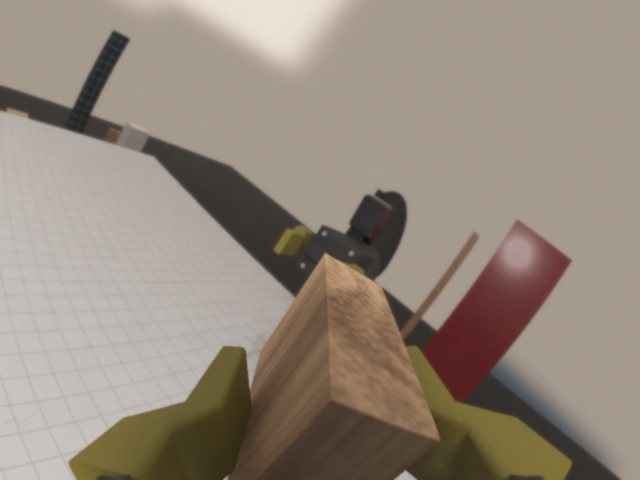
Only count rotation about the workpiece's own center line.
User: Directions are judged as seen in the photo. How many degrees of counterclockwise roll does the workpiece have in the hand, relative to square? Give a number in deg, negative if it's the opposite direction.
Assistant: -32
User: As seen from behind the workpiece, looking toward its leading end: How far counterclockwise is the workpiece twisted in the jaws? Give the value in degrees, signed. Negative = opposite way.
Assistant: -32
